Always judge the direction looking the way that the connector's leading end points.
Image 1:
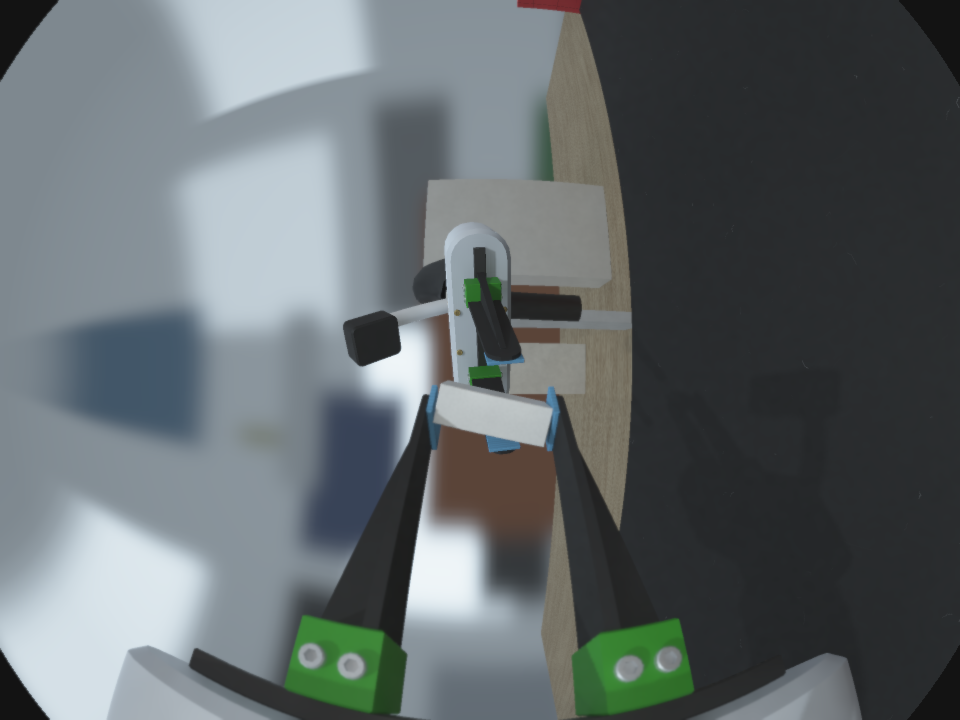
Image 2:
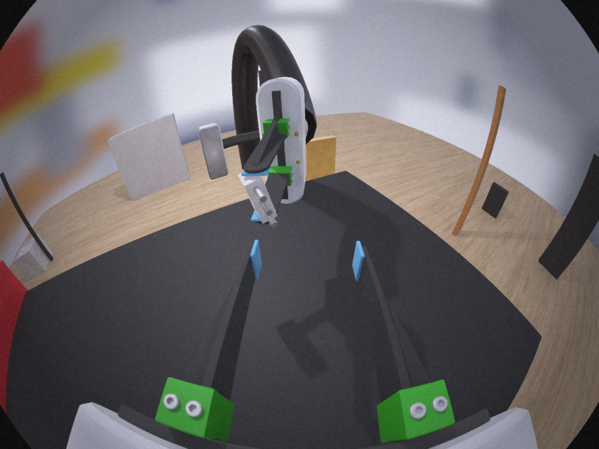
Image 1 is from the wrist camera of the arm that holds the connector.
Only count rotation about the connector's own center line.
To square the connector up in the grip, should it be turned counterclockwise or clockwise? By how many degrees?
12° counterclockwise
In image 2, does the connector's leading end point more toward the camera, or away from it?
toward
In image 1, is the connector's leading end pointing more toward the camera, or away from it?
away
